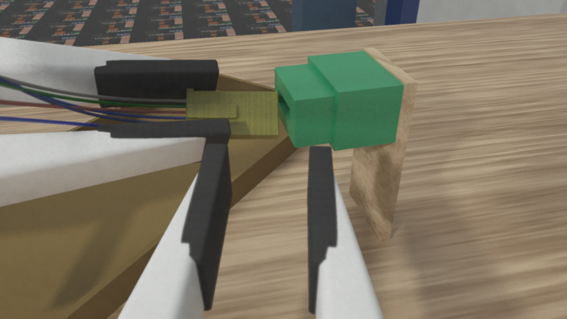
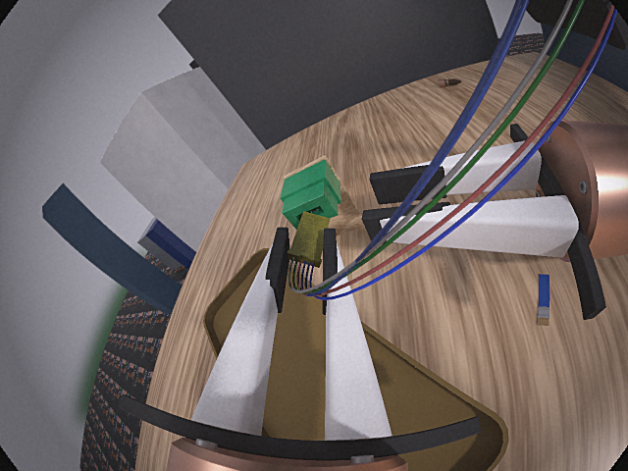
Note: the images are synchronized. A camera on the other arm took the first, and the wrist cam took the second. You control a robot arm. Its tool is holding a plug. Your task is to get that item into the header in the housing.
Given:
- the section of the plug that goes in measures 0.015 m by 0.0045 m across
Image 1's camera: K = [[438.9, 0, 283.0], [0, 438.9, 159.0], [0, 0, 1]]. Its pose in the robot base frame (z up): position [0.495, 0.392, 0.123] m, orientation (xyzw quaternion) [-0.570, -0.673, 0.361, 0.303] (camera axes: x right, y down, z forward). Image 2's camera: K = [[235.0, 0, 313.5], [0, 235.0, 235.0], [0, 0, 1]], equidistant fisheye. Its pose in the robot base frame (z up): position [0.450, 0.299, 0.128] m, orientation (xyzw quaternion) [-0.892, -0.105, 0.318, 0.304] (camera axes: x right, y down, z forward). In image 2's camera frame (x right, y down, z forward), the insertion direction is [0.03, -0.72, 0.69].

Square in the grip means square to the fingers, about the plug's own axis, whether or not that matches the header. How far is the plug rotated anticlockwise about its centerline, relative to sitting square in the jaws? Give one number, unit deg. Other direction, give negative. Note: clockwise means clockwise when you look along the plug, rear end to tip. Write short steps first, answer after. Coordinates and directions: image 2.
Across its tip, its midline runs from (303,213) to (329,220)
Square in the fingers, that would run from (303,215) to (329,219)
So it's rolled about 10° clockwise
=> -10
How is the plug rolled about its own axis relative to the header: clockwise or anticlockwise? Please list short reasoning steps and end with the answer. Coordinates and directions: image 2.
Across its tip, its midline runs from (303,213) to (329,220)
Matched to the header, that would run from (305,220) to (328,214)
So it's rolled about 41° clockwise
=> Clockwise
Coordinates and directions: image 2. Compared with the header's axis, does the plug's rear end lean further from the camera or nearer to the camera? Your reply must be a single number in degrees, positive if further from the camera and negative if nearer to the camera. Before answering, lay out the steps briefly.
If it were straight, the plug would be seen about 42° from end-on
It's seen about 46° from end-on
Its rear end leans 46 - 42 = 4° further from the camera, so its tip points nearer to the camera
=> 4
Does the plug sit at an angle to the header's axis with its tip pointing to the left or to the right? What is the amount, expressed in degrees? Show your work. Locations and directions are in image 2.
Tip at (316,217)
20 mm back along its center line: (308,245)
If it were straight, that would be at (315,244)
The difference has a component of 7.1 px to the left
At about 2.03 px/mm, that's 7.1 / 2.03 = 3.5 mm
Its rear end leans asin(3.5 / 20) = 10° that way, so its tip points to the right
=> 10° right
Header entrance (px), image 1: (283,105)
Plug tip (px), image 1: (278,115)
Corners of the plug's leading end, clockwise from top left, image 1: (278,91), (279,134), (278,139), (277,97)
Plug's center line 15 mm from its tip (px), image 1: (232,115)
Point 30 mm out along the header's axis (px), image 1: (193,116)
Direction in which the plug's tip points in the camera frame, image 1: [1.00, -0.01, 0.08]
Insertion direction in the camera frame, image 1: [0.97, -0.14, 0.21]
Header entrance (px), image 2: (309,214)
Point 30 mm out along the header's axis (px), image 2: (307,256)
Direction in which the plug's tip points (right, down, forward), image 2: [0.21, -0.74, 0.64]
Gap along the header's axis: 2.9 mm
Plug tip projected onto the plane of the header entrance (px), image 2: (316,213)
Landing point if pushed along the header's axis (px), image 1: (286,114)
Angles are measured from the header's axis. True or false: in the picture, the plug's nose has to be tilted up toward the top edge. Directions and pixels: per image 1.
True
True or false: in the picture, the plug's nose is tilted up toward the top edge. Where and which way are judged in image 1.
False
